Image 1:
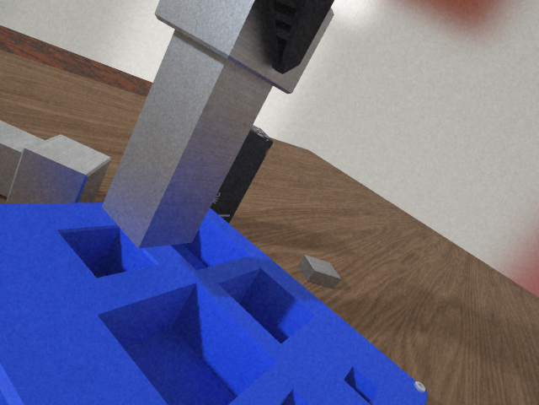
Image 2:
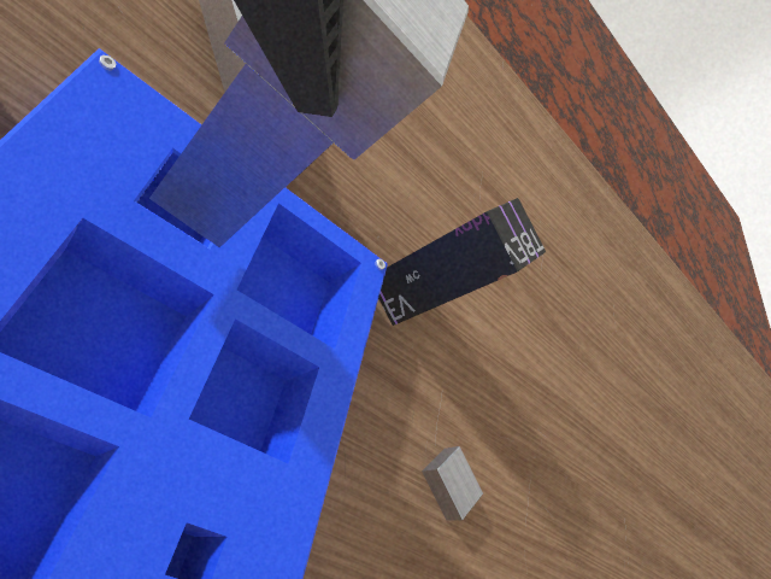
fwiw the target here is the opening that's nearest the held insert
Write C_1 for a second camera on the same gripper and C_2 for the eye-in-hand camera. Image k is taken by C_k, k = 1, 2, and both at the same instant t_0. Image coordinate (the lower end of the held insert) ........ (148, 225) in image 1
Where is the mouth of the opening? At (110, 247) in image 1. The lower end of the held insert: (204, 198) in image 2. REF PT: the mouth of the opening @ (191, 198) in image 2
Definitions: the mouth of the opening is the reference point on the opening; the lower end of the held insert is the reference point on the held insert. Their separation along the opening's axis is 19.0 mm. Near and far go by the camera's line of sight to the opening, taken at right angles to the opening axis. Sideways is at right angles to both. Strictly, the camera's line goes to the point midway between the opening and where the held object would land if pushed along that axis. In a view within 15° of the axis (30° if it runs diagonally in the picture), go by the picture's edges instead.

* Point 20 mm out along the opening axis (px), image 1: (128, 207)
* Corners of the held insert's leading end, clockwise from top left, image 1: (101, 206), (156, 207), (191, 242), (138, 248)
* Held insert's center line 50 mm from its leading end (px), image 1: (203, 107)
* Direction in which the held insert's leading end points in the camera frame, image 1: [-0.48, 0.83, 0.28]
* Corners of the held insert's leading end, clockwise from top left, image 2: (189, 150), (251, 198), (219, 247), (149, 198)
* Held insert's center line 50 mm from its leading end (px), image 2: (280, 111)
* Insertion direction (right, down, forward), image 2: [-0.65, 0.34, 0.68]
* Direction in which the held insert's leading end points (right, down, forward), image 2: [-0.65, 0.34, 0.68]
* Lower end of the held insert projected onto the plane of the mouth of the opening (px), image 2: (182, 222)
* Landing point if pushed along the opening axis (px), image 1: (130, 264)
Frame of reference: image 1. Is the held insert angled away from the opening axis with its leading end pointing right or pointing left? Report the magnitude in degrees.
0°
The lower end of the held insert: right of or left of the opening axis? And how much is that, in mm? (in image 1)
Right, 9.6 mm
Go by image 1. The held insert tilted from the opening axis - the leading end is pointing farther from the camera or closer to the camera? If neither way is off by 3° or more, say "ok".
ok
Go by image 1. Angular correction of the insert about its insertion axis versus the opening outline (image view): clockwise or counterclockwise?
counterclockwise
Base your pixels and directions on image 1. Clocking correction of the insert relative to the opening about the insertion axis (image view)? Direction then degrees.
CCW 3 deg
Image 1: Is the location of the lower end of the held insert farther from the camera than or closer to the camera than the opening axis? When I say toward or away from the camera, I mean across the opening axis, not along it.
Closer
